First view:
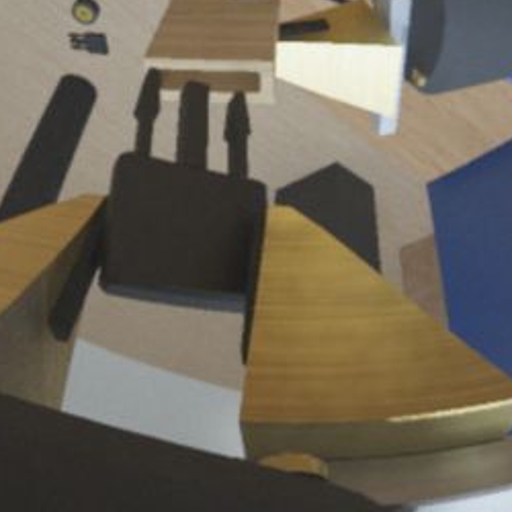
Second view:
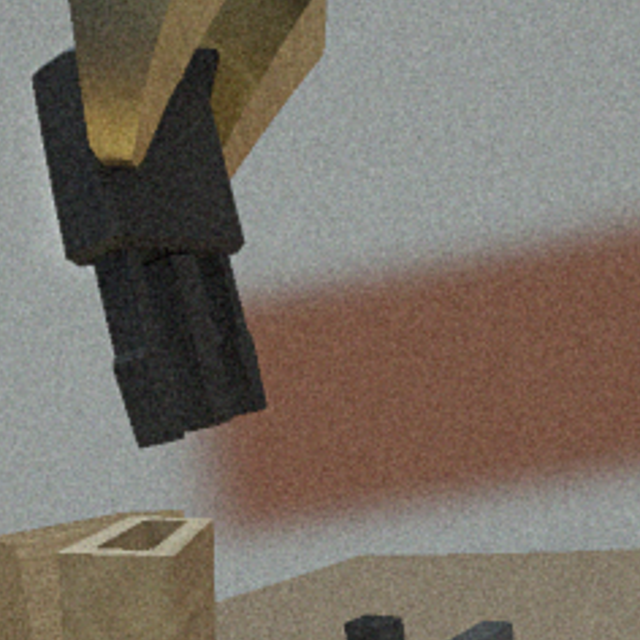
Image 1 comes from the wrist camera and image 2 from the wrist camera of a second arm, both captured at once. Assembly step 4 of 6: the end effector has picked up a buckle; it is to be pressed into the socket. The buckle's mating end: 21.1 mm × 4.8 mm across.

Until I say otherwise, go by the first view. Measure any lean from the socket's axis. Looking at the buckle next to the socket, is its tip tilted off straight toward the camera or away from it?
Its tip is tilted off toward the camera.
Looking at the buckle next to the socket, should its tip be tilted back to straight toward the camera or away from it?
Its tip should be tilted back away from the camera.
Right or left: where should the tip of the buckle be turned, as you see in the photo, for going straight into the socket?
right
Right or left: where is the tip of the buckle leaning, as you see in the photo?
left
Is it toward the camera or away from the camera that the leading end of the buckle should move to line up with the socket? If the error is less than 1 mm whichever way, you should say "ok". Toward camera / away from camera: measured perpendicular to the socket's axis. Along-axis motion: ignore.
Away
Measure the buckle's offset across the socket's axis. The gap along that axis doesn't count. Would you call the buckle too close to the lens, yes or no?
Yes
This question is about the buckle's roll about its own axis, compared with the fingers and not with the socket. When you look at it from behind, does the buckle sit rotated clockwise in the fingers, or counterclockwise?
clockwise
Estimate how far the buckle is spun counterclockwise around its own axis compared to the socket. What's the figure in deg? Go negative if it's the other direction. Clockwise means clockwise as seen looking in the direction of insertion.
-27
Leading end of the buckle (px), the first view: [194, 87]
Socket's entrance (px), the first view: [208, 81]
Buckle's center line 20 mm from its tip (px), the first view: [190, 180]
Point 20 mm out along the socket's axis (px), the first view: [193, 144]
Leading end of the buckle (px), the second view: [208, 426]
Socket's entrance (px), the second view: [147, 532]
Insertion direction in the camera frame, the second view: [0.01, 1.00, -0.02]
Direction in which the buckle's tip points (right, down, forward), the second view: [0.25, 0.97, 0.07]
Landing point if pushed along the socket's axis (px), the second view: [209, 533]
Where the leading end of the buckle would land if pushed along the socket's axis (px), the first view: [204, 54]
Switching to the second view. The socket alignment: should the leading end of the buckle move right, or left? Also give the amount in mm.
7 mm left
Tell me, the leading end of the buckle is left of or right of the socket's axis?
Right
